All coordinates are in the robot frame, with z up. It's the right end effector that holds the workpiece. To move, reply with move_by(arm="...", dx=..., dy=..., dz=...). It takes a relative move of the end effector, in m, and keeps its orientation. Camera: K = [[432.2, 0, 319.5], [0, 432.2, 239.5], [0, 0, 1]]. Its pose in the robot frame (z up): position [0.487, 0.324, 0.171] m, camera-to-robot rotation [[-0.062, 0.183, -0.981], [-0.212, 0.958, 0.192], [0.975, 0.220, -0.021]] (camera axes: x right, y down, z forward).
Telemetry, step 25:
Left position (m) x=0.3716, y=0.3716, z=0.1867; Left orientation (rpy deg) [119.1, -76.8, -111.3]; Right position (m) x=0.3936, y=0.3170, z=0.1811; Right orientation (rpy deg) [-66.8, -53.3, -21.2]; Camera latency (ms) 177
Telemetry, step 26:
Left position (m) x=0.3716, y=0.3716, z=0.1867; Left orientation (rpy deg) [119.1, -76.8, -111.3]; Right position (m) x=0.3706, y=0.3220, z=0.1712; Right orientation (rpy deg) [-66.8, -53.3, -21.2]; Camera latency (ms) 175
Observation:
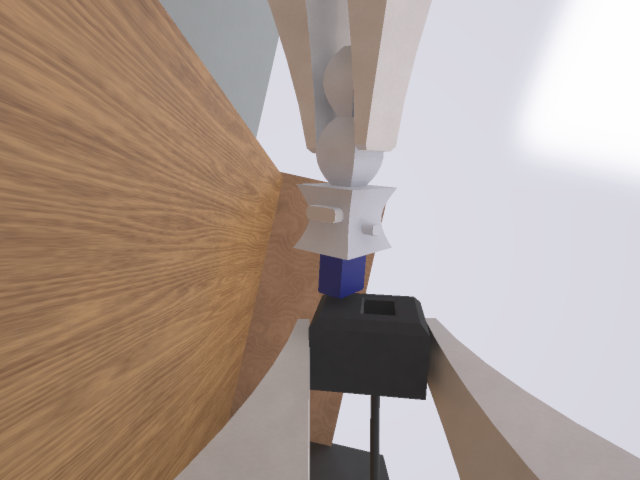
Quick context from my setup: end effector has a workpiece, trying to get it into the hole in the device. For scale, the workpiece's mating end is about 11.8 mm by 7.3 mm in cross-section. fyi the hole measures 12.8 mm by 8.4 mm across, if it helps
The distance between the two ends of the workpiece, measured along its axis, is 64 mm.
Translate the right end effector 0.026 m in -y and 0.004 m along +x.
move_by(arm="right", dx=0.0040, dy=-0.0260, dz=0.0000)

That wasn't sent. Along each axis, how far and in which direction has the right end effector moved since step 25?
x=-0.0230, y=0.0050, z=-0.0099

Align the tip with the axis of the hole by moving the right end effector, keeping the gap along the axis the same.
move_by(arm="right", dx=0.0031, dy=-0.0020, dz=0.0103)
